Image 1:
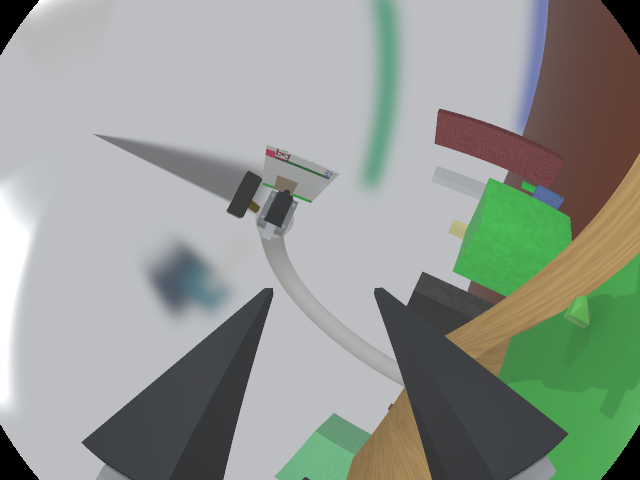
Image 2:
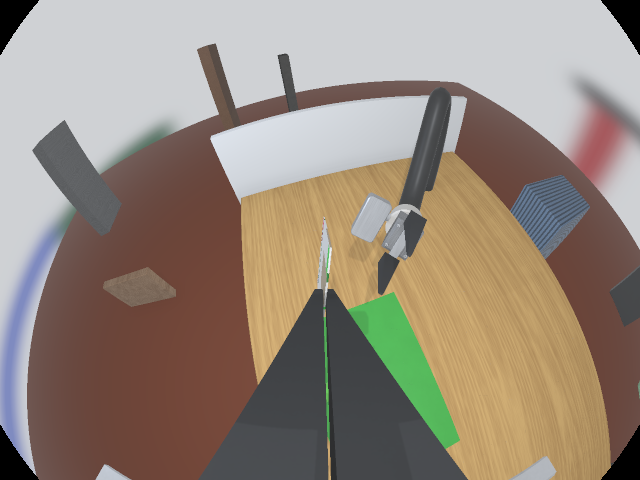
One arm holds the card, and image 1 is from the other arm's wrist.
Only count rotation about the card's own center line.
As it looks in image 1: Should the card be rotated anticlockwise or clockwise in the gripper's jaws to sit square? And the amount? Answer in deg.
5 degrees clockwise

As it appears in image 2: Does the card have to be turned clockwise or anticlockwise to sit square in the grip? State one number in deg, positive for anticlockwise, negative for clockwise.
+5

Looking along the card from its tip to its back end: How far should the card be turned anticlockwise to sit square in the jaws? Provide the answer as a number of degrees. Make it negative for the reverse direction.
-5

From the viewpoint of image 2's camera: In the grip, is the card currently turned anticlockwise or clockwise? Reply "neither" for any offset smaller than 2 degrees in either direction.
Clockwise
